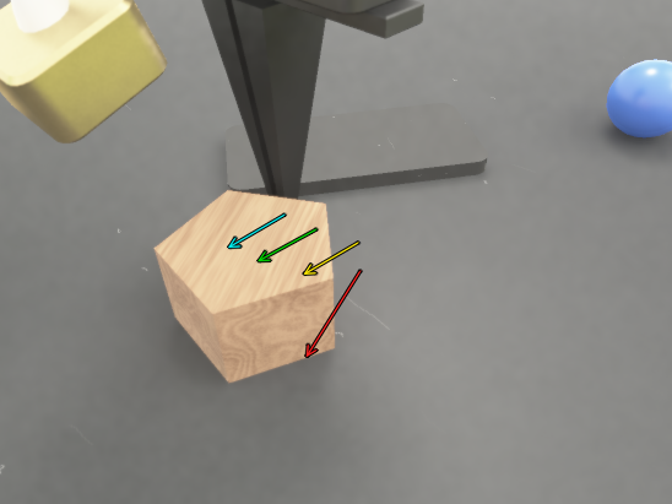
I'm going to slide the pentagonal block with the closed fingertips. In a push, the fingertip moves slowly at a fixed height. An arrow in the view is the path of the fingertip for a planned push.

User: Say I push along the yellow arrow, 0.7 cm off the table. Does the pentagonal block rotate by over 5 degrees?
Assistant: No
